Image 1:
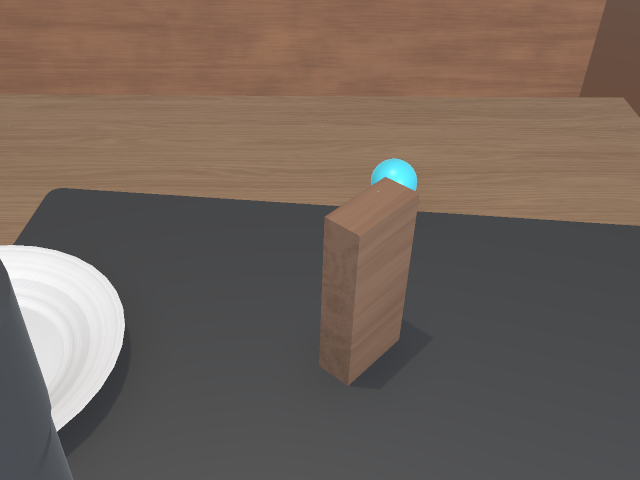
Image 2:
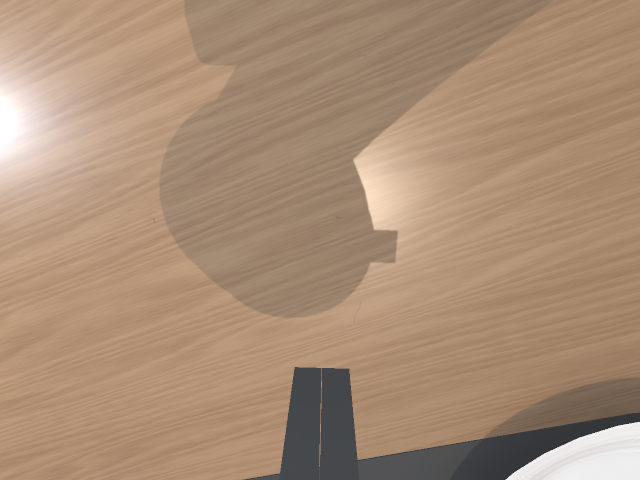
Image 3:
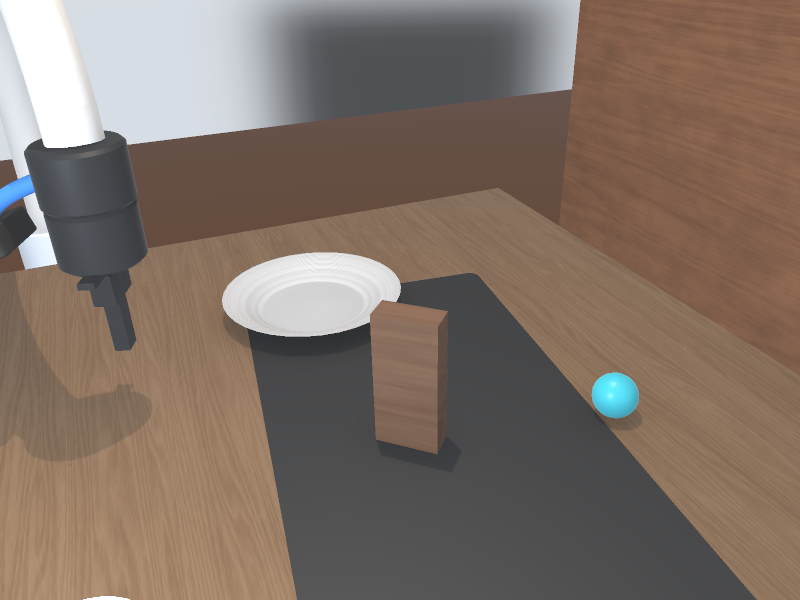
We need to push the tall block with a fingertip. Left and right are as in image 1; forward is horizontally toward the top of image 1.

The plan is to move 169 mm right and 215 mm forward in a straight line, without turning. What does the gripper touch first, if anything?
The tall block
